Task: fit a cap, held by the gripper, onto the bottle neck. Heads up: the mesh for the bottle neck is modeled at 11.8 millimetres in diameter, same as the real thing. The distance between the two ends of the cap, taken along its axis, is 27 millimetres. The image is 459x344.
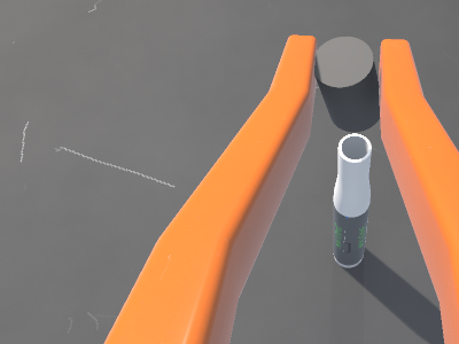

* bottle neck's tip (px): (355, 147)
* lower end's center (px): (356, 108)
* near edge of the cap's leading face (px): (355, 132)
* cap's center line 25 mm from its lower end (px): (343, 65)
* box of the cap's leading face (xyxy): [329, 85, 383, 132]
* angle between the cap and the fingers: 65°
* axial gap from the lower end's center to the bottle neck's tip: 20 mm
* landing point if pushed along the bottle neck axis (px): (354, 139)
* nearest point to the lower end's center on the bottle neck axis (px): (356, 117)
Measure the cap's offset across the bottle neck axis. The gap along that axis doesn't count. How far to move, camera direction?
3 mm toward the camera.
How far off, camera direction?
3 mm too far from the camera.
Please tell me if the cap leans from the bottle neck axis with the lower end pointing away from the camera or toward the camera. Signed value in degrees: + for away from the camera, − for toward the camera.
4
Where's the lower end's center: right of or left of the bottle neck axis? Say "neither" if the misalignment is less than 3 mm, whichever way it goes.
neither
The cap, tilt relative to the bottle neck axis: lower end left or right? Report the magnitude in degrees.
right, 10°
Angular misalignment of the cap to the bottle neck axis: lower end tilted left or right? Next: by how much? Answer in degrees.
right, 10°
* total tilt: 11°
